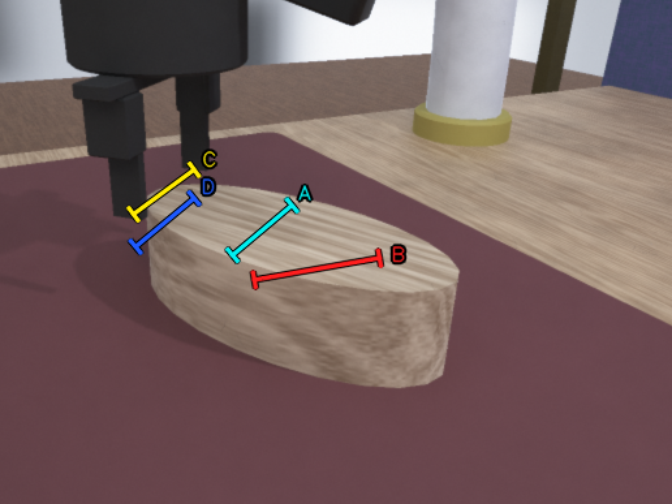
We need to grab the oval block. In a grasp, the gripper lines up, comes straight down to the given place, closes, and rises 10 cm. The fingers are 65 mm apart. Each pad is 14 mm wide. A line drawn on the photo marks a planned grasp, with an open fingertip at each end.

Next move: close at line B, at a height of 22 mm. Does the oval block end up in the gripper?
No
